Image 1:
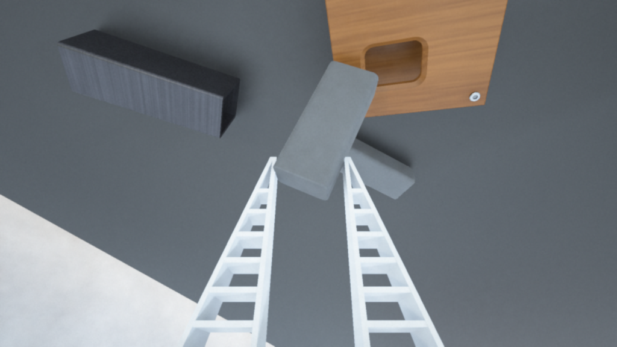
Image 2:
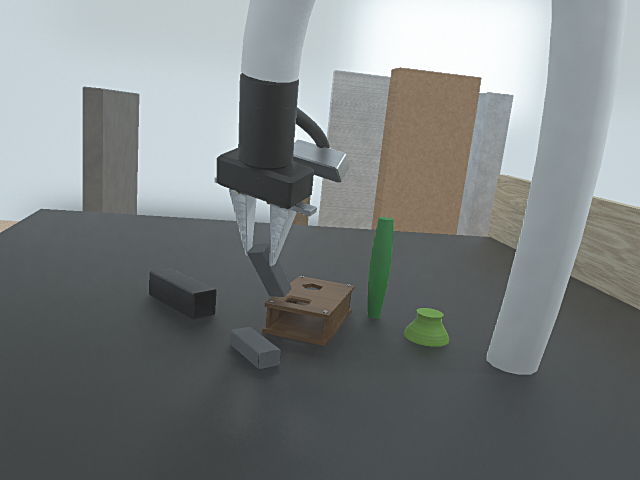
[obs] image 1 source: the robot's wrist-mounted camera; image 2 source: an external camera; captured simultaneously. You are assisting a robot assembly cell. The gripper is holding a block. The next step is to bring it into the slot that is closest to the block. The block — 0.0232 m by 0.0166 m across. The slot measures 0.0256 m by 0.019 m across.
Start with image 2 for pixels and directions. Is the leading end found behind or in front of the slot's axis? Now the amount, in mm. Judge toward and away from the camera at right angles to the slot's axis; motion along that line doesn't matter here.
5 mm behind
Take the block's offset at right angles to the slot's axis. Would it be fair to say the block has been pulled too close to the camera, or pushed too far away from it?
pushed
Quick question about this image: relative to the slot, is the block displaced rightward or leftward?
It's displaced leftward.
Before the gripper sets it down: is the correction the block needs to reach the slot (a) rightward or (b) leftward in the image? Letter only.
a
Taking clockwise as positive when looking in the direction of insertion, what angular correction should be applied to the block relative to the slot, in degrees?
-16°
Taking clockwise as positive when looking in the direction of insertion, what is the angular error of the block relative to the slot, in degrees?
16°
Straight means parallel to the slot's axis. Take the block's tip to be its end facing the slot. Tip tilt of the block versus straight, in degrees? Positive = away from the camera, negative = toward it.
+14°
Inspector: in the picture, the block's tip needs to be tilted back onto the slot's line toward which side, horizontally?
Left
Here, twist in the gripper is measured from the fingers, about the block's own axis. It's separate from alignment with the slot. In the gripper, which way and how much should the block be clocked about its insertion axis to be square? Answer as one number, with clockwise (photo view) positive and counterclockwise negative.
3°
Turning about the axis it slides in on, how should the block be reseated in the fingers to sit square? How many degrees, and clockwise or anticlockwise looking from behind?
3 degrees clockwise
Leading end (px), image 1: [352, 79]
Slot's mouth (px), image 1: [393, 66]
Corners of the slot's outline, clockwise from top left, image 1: [363, 49], [424, 40], [421, 82], [366, 89]
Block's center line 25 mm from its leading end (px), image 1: [332, 121]
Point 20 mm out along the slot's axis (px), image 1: [397, 83]
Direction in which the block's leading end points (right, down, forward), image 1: [0.41, -0.84, 0.34]
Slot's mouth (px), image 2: [297, 300]
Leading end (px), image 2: [280, 292]
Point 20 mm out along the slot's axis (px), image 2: [298, 282]
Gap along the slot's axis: 6 mm
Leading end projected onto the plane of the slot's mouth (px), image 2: [280, 297]
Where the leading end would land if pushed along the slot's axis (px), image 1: [353, 74]
